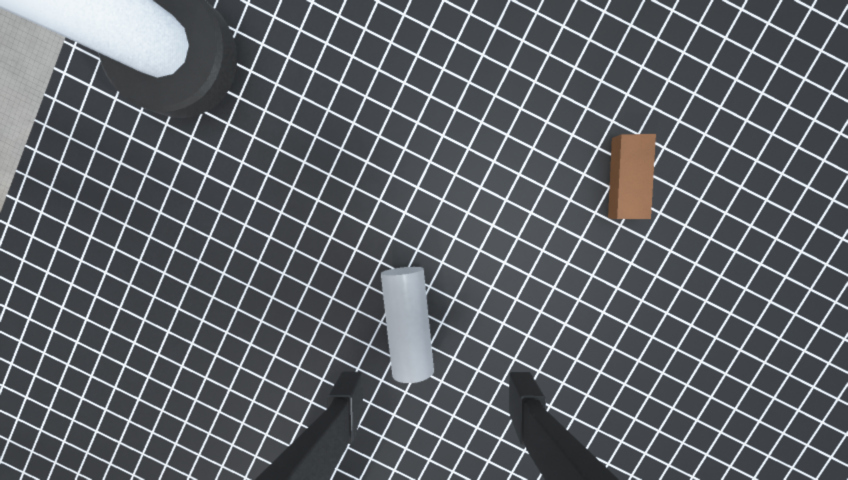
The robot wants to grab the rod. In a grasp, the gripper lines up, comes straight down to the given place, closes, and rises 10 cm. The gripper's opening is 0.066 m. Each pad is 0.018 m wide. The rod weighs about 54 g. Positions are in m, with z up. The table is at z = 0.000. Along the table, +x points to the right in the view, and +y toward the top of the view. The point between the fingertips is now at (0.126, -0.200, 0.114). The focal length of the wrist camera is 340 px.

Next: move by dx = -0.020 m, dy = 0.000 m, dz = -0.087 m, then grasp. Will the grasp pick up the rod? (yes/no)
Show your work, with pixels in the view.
Open fingertips: (359, 327) and (452, 326)
Their height above the table: 0.027 m
Way in: clear.
The fingers overlap it by 0.005 m from their tips.
They meet a corner or a slope.
That's too steep for friction to hold.
Answer: no

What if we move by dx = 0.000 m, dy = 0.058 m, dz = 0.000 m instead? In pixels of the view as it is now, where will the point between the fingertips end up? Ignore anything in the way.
(435, 266)
